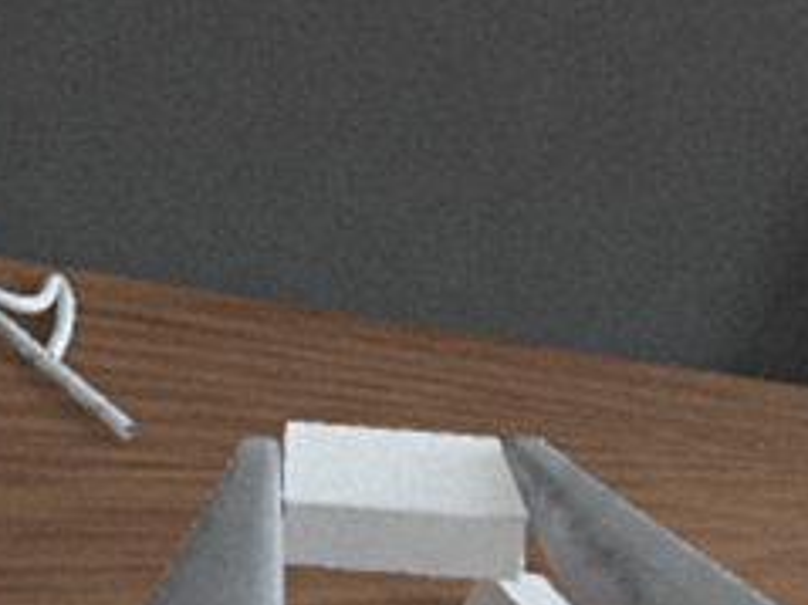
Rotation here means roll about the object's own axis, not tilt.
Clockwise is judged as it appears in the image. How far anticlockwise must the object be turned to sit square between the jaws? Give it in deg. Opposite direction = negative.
4
